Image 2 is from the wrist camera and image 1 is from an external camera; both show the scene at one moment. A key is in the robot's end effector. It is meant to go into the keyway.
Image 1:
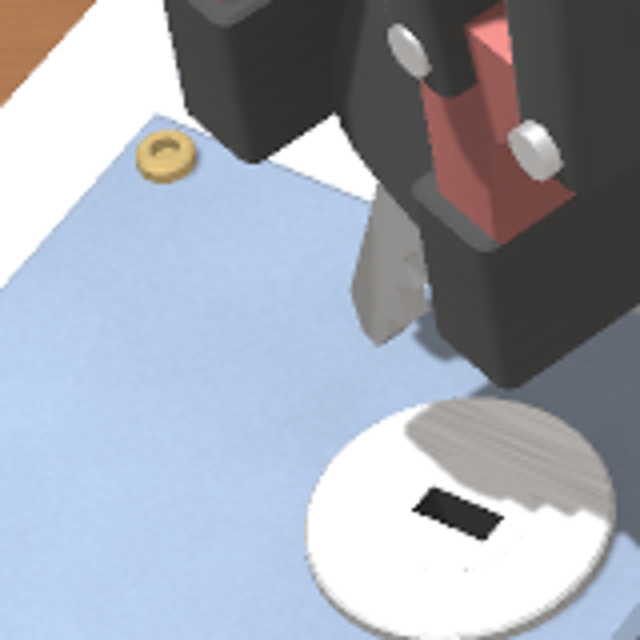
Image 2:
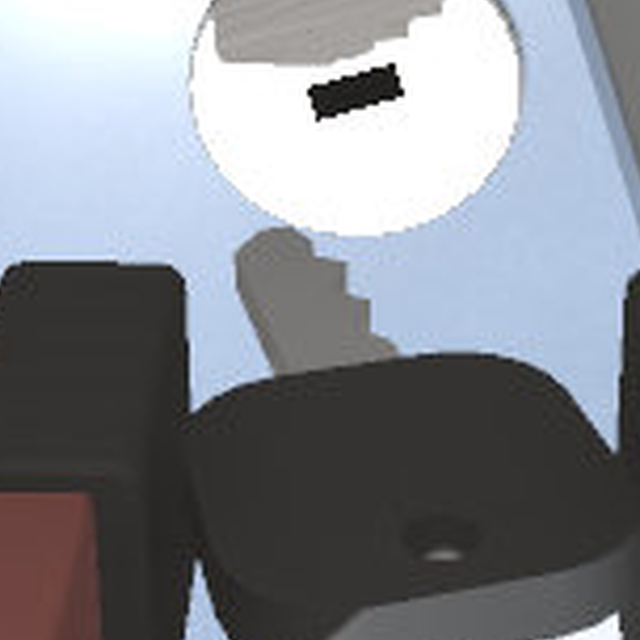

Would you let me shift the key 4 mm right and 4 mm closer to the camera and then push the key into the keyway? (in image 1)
Not yet. Tilt the key's back end 13.6 deg left and 11.3 deg farther from the camera, pivoting on its tip. Turn it 18.1 deg counterclockwise, as seen from its back end. Then make that move, and guide it straight in.
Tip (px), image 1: (381, 331)
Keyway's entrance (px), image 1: (458, 513)
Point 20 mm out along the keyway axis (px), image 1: (431, 362)
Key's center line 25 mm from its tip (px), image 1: (424, 170)
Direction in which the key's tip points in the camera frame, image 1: [-0.20, 0.63, 0.75]
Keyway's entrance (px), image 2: (355, 91)
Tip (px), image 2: (276, 244)
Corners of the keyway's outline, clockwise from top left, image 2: (303, 87), (394, 61), (407, 96), (316, 122)
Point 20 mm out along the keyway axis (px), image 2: (346, 220)
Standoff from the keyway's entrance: 21 mm
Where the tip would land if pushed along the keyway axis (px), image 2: (294, 106)
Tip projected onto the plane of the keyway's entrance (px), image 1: (411, 491)
